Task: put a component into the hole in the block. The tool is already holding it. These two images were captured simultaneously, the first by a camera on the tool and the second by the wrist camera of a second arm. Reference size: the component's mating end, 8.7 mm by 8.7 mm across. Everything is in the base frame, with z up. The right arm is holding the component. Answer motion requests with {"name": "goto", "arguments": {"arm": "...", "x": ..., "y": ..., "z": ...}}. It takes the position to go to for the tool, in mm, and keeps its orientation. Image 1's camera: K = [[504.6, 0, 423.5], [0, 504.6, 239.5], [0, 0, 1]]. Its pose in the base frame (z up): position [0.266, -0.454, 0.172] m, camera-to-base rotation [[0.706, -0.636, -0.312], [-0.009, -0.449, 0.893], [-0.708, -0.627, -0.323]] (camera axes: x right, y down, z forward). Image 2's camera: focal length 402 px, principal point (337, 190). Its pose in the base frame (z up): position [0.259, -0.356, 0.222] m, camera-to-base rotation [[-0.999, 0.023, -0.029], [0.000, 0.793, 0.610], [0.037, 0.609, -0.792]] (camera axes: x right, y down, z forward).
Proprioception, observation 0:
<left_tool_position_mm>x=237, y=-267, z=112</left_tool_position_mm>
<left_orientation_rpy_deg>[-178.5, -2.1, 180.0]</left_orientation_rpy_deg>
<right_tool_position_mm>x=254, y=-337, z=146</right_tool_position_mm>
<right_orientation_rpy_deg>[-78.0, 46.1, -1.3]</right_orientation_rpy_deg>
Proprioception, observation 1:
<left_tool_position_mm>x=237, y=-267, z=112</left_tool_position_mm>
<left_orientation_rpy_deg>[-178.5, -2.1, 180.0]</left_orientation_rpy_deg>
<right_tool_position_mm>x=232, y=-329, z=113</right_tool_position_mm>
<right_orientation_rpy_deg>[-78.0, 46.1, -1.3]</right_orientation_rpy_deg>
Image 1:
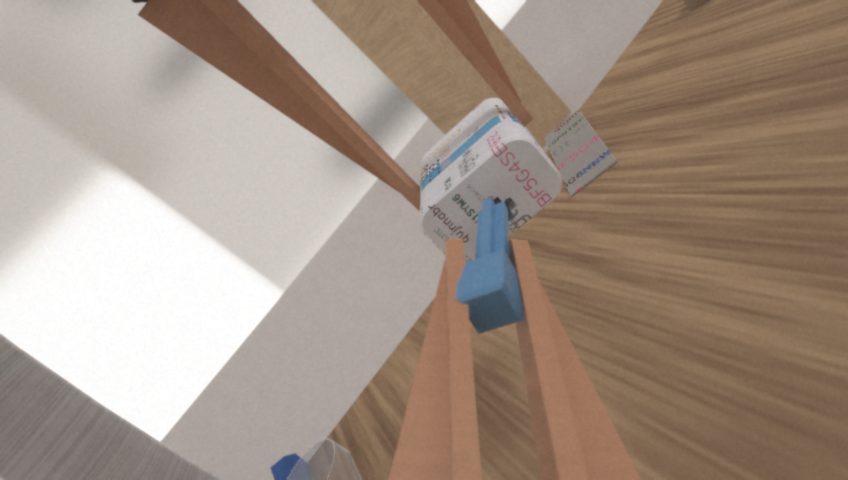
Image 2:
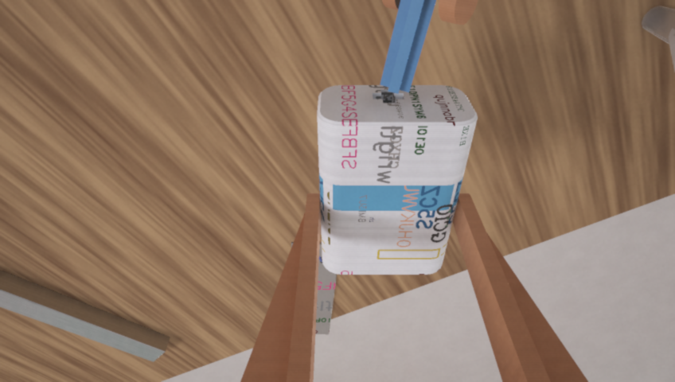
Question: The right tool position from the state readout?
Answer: x=232, y=-329, z=113
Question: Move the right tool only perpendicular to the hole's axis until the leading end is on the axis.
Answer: {"name": "goto", "arguments": {"arm": "right", "x": 233, "y": -329, "z": 109}}
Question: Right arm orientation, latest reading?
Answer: [-78.0, 46.1, -1.3]
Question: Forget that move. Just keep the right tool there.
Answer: {"name": "goto", "arguments": {"arm": "right", "x": 232, "y": -329, "z": 113}}
